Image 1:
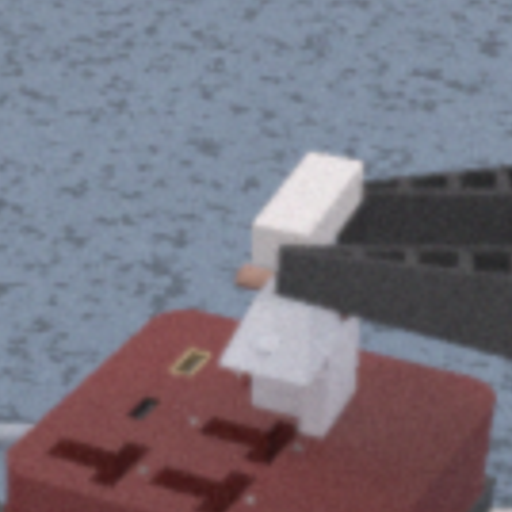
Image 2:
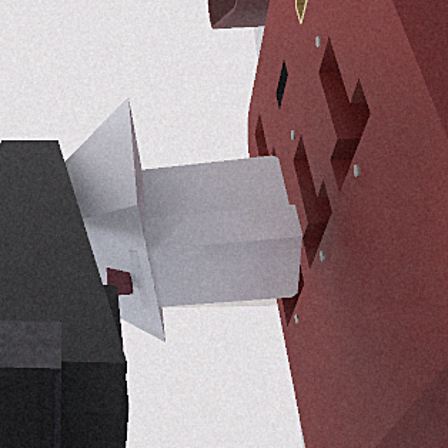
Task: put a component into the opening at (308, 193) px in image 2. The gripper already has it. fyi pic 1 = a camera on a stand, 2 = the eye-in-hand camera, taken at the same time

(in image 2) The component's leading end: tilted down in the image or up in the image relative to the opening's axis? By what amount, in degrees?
Up, 4 degrees
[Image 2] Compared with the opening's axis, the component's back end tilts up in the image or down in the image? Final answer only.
Down
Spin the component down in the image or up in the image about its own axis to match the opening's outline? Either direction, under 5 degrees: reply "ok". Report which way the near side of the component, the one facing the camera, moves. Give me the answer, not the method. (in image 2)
ok
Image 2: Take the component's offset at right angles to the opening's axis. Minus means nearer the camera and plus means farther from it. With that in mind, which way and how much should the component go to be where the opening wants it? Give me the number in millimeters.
+13 mm
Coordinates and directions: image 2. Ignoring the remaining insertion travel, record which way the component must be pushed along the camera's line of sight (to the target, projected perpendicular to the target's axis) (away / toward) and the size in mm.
Away, 13 mm
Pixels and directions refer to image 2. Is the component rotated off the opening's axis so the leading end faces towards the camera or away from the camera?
Towards
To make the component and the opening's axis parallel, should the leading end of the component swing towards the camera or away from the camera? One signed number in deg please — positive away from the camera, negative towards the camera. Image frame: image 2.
6
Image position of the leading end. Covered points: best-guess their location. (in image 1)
(298, 405)
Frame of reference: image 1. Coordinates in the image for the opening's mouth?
(245, 435)
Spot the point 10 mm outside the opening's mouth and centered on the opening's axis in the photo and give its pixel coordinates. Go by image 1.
(247, 400)
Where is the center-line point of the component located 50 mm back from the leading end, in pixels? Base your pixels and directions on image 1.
(306, 233)
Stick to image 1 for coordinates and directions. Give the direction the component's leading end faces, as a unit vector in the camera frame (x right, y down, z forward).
[0.08, 0.77, 0.64]
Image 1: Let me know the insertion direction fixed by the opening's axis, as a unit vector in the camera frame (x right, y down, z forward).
[0.02, 0.83, 0.56]
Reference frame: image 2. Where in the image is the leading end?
(288, 215)
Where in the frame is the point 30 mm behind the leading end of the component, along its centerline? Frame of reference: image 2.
(125, 231)
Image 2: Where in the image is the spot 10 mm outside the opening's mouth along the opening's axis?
(257, 194)
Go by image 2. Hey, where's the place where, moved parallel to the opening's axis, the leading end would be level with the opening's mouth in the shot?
(328, 214)
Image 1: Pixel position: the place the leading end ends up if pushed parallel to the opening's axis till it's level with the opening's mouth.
(296, 430)
